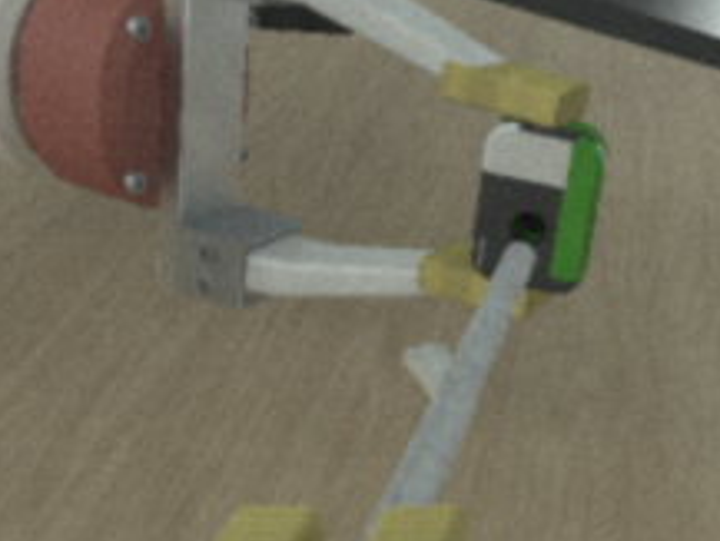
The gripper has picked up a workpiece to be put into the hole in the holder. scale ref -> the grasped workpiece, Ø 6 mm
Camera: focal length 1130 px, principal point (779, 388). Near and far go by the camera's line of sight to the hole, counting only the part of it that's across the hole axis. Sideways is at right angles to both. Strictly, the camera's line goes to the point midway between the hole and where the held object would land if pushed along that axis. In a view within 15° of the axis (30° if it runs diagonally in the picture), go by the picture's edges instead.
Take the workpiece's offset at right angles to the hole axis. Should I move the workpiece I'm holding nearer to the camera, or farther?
I should move it farther.
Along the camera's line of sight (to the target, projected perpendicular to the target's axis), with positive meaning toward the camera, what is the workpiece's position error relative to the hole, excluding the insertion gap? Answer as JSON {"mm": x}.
{"mm": 2.9}
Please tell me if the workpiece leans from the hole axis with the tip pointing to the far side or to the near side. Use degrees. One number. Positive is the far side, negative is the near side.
0
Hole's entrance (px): (528, 230)
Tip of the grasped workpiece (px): (520, 256)
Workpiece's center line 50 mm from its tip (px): (476, 354)
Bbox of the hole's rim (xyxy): [509, 212, 547, 248]
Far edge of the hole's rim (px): (521, 246)
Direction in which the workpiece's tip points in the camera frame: [-0.07, -0.42, 0.91]
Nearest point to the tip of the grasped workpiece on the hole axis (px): (511, 267)
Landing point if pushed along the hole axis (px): (536, 220)
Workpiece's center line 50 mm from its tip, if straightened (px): (476, 352)
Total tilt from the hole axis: 0°
